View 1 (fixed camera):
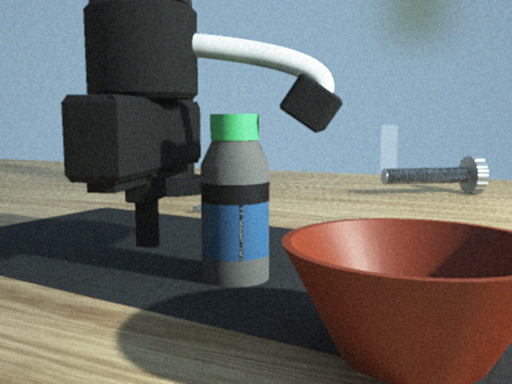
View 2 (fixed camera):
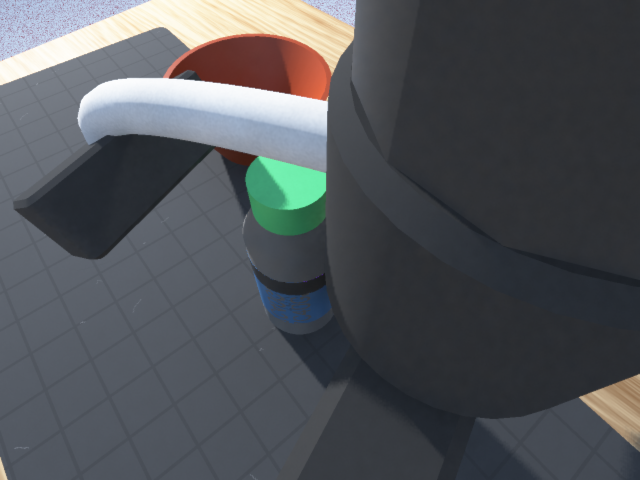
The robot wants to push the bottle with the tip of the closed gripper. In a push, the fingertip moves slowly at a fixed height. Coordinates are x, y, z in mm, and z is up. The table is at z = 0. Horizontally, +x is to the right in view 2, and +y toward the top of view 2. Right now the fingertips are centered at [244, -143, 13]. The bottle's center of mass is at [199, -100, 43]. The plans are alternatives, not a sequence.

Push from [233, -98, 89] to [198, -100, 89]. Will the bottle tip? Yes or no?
Yes

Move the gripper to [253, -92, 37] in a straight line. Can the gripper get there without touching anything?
Yes

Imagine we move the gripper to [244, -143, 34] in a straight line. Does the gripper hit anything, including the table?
No
